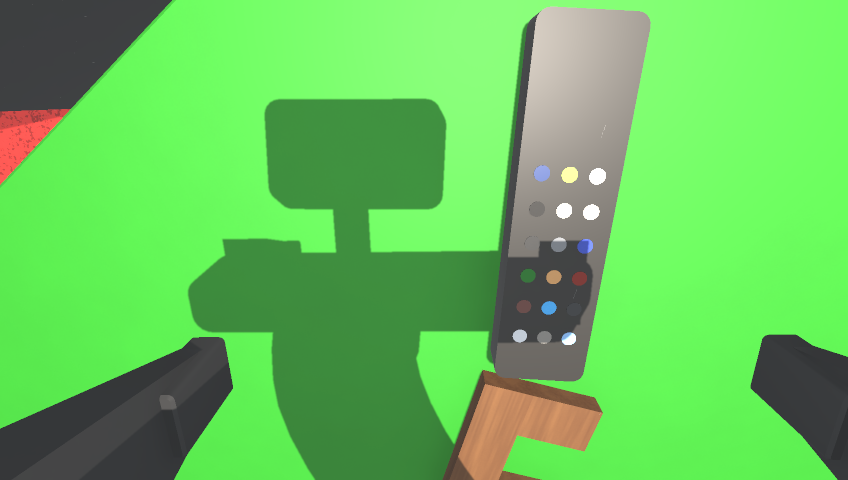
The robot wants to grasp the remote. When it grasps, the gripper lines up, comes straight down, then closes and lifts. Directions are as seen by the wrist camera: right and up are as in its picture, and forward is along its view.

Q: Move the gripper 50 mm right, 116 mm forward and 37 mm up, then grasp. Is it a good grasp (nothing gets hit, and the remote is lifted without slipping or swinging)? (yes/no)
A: yes

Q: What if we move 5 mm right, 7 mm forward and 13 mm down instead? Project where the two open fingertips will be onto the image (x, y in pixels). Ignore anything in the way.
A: [265, 410] and [751, 410]

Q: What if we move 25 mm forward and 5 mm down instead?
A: [271, 356] and [682, 355]

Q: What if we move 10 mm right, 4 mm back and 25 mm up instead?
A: [273, 240] and [826, 234]

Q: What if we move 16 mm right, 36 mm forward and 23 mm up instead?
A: [339, 247] and [712, 243]
